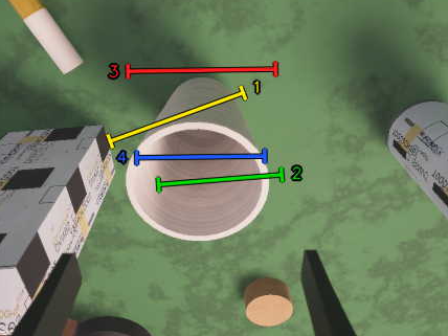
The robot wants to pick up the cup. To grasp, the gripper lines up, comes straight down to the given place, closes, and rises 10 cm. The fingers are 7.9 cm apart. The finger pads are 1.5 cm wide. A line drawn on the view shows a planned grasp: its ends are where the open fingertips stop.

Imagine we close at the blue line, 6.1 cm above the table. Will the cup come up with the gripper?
Yes.
